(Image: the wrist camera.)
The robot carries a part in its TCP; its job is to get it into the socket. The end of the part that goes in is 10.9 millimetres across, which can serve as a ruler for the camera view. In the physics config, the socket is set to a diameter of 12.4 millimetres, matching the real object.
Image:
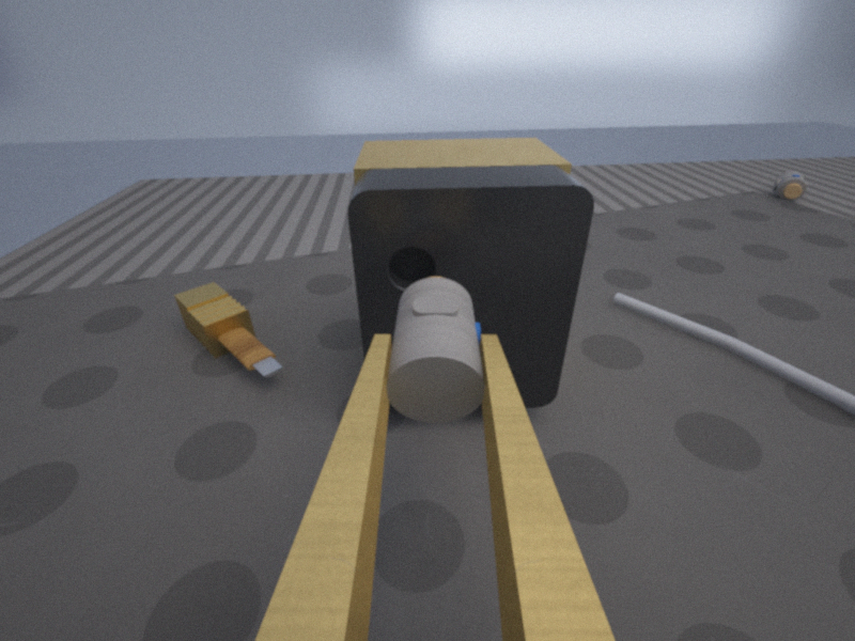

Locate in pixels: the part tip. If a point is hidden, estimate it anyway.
(435, 293)
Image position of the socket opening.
(411, 270)
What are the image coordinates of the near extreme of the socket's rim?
(410, 248)
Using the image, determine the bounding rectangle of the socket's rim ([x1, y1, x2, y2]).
[388, 248, 434, 290]
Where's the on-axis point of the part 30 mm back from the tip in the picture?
(435, 385)
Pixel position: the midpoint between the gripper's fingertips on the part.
(435, 347)
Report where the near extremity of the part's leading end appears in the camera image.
(434, 276)
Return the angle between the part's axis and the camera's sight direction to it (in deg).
36.2°
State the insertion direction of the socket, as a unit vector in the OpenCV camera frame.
[-0.04, -0.54, 0.84]
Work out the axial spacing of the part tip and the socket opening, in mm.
11 mm
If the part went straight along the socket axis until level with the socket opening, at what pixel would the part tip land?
(433, 274)
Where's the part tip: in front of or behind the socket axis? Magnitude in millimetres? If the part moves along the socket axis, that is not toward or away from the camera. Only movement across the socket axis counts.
Behind, 2 mm
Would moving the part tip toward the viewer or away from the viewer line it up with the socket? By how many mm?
Toward, 2 mm
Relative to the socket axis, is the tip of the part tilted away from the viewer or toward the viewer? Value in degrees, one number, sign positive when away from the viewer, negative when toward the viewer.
-7.0
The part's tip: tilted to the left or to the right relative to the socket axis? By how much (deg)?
Right, 3.6°
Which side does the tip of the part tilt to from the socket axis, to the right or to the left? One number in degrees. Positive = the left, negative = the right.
-3.6
